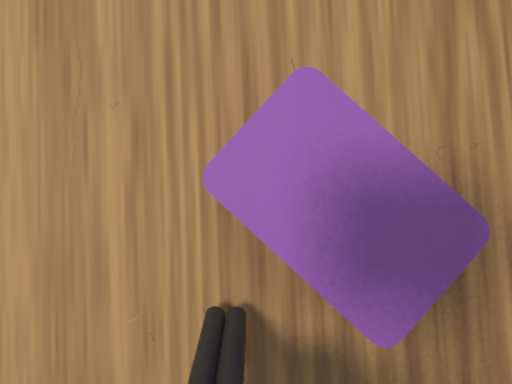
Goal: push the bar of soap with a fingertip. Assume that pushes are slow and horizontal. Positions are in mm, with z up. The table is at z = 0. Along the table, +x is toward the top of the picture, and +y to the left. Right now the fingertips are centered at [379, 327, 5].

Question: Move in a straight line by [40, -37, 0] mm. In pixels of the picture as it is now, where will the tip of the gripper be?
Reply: [331, 207]

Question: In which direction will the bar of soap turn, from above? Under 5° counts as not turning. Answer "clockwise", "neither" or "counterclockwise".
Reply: neither

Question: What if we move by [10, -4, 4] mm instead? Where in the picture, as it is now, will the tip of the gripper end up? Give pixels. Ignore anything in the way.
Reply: [237, 296]
